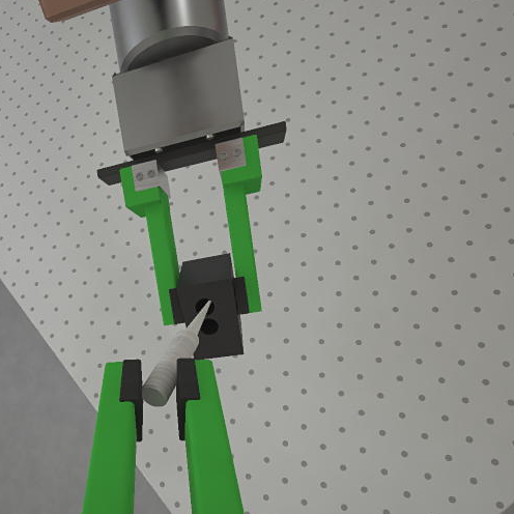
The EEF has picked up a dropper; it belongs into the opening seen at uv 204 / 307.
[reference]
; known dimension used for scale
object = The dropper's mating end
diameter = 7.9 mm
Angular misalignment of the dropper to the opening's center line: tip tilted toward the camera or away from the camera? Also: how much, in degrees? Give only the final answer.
3° toward
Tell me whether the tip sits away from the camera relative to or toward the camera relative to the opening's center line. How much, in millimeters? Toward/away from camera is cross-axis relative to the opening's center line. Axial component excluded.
10.7 mm toward
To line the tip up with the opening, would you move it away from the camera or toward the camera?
away
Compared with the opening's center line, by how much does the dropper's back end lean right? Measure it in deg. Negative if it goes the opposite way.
-14
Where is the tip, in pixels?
(209, 301)
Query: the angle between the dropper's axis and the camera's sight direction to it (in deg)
32
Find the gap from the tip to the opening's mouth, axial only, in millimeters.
12.2
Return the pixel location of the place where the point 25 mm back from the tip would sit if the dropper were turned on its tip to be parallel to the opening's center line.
(208, 321)
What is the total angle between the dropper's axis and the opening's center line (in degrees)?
14
